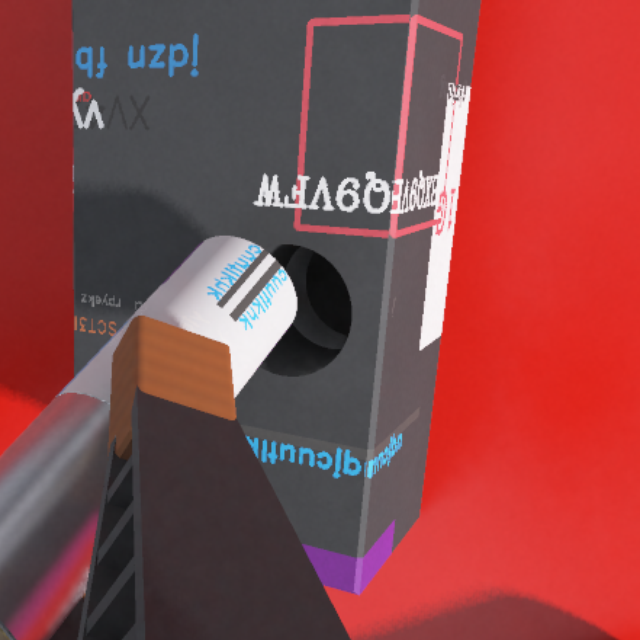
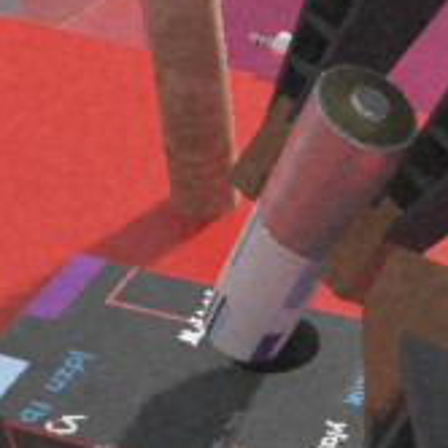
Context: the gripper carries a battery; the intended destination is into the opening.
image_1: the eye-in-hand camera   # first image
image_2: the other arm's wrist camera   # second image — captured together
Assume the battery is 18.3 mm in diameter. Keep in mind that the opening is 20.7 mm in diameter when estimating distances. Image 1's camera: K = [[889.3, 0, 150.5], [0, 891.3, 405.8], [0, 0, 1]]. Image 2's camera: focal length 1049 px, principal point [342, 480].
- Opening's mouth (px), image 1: [287, 311]
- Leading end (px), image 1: [242, 287]
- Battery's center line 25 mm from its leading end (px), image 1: [153, 391]
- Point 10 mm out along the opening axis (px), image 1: [261, 322]
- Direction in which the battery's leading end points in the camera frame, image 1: [0.54, -0.64, 0.55]
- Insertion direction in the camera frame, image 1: [0.51, -0.25, 0.82]
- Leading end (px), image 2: [243, 326]
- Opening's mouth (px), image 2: [273, 342]
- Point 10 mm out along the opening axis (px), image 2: [270, 306]
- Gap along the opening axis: 6.9 mm
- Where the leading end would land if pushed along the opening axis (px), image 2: [246, 351]
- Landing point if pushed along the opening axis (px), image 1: [261, 280]
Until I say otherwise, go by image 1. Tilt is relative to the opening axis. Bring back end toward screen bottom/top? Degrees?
Toward screen top, 22°
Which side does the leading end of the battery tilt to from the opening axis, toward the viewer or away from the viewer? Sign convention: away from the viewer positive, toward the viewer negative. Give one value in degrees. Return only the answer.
-17
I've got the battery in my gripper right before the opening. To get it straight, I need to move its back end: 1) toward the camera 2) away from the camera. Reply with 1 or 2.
1
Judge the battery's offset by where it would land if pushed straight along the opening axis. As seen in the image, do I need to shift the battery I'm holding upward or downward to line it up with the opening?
downward
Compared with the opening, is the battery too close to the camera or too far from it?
Too far
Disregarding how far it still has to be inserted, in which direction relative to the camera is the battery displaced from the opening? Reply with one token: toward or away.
away
